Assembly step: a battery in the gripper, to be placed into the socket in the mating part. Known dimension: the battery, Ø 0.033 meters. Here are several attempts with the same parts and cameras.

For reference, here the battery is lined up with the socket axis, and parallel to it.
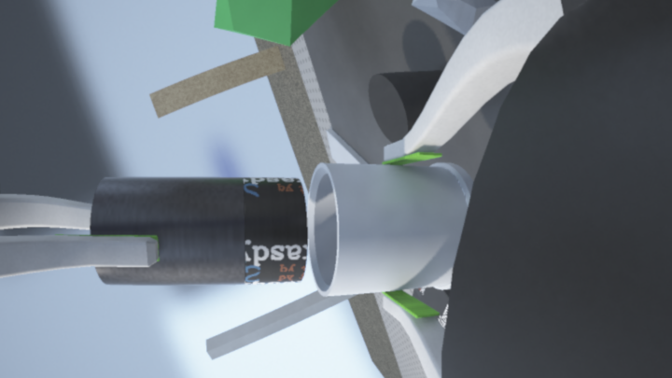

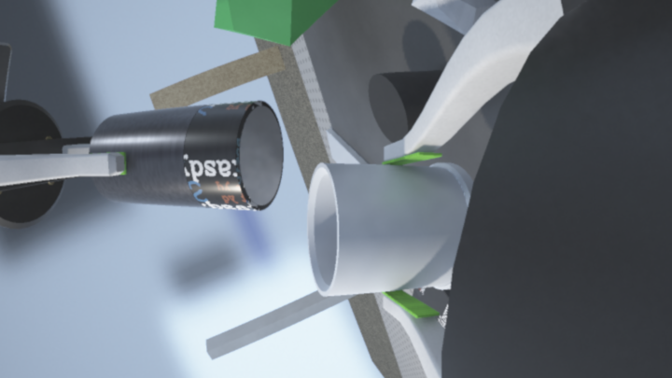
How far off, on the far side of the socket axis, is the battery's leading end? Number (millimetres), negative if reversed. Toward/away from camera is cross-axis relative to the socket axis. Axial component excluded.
-4.6
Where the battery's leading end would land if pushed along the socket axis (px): x=324, y=156

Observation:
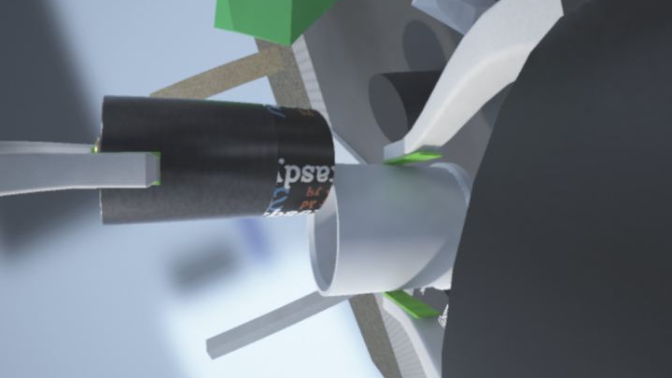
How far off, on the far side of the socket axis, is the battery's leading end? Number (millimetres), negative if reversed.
-2.5
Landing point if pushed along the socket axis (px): x=322, y=161

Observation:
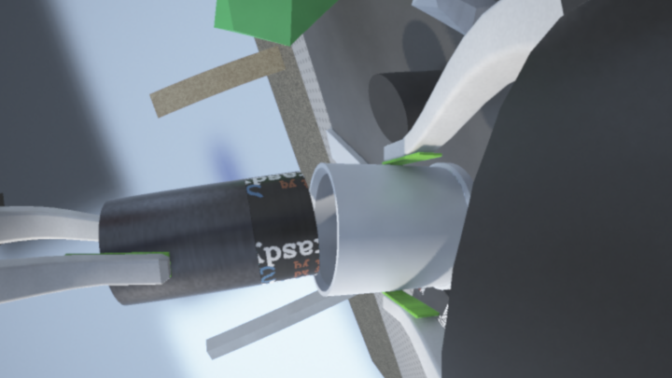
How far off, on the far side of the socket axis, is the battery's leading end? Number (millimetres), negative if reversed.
-1.4
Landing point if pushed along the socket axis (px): x=321, y=222
